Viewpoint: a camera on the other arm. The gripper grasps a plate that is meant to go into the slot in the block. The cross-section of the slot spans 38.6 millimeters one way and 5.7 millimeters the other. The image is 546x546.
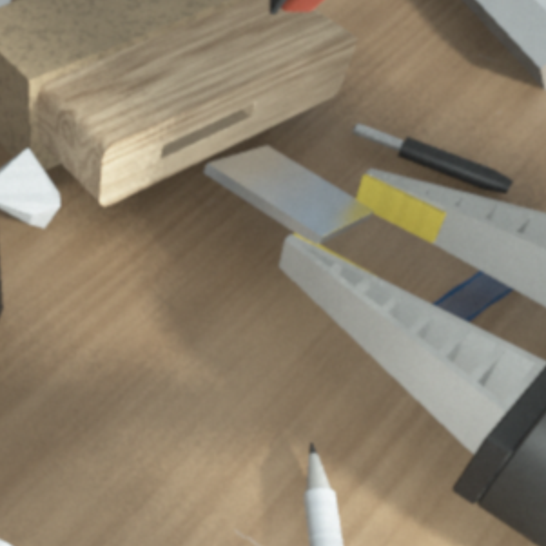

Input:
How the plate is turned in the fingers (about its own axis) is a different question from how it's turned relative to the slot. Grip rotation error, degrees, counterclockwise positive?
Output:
-20.6°

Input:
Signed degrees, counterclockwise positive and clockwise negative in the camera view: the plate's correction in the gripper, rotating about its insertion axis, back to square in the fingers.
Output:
20.6°

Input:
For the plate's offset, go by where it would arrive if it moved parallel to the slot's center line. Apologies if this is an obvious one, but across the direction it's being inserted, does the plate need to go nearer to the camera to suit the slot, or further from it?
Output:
nearer

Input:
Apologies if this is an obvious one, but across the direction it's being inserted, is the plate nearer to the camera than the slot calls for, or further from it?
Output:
further

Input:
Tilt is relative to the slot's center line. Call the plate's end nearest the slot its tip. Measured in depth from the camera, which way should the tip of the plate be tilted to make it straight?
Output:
Away from the camera

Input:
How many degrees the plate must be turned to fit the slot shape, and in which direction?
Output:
20.6° counterclockwise

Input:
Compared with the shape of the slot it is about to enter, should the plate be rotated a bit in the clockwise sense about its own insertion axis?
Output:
No

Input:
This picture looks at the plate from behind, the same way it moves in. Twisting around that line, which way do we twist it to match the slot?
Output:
Counterclockwise.

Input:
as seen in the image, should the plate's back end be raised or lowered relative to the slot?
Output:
it should be lowered.
